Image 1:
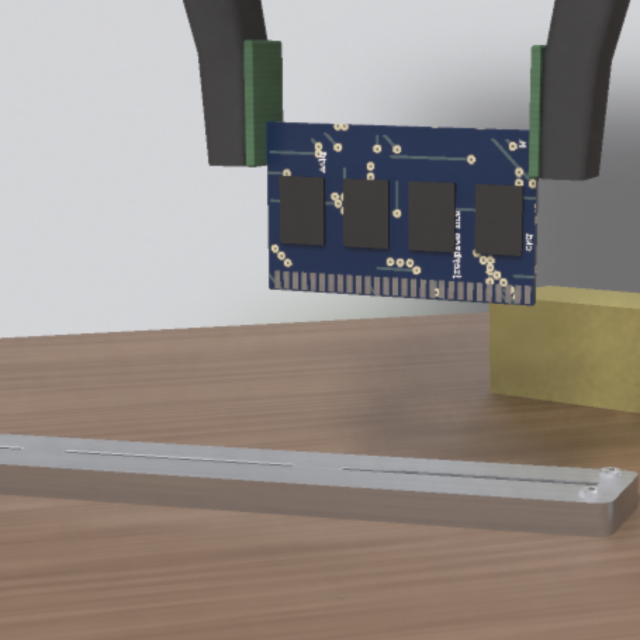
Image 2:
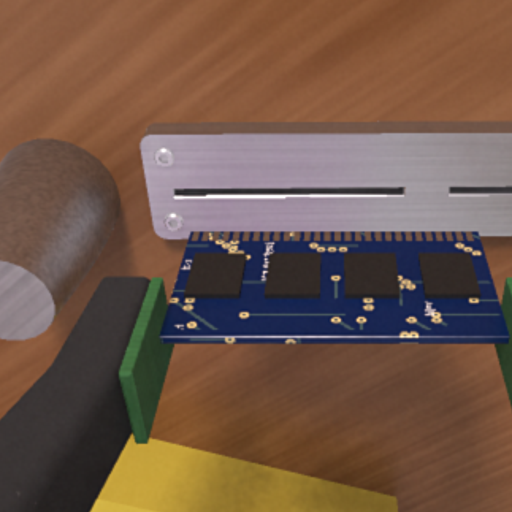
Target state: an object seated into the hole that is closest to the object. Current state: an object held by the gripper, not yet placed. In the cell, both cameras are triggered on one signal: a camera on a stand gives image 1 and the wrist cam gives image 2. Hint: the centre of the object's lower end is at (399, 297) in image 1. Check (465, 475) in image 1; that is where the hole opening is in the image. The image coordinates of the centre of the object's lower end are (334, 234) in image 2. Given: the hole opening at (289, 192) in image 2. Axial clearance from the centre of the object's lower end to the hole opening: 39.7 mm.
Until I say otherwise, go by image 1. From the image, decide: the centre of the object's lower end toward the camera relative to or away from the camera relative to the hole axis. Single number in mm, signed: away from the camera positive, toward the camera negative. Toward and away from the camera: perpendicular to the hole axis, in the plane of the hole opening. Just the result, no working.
-7.7

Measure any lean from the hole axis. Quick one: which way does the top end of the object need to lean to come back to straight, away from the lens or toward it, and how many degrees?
Away from the lens, 2°

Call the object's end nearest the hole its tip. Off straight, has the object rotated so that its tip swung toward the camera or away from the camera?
Away from the camera

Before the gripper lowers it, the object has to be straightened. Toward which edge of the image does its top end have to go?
Left

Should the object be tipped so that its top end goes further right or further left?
left

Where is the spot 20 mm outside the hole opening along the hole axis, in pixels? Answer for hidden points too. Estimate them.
(464, 383)

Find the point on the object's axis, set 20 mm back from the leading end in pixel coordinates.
(399, 198)

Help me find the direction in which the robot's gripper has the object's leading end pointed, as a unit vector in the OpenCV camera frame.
[-0.02, 0.97, 0.23]

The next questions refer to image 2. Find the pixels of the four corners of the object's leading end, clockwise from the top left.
(195, 230), (473, 230), (472, 237), (196, 237)

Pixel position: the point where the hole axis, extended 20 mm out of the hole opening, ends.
(288, 233)

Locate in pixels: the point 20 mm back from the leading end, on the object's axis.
(334, 290)

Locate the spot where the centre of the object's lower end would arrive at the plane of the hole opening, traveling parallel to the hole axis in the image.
(328, 148)

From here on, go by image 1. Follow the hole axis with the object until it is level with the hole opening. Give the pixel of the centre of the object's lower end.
(403, 485)

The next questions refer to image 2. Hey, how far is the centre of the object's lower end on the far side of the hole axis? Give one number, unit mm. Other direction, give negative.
-11.6

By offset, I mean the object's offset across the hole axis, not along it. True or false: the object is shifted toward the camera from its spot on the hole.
True

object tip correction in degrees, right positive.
-2

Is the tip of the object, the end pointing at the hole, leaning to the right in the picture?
Yes
